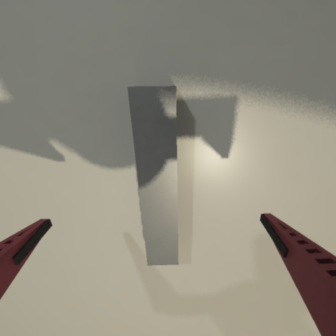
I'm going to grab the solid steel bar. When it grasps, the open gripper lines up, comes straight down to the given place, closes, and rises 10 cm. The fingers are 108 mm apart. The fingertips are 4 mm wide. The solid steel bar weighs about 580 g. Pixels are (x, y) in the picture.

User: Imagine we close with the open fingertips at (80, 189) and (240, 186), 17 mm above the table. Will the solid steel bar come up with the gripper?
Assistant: Yes.
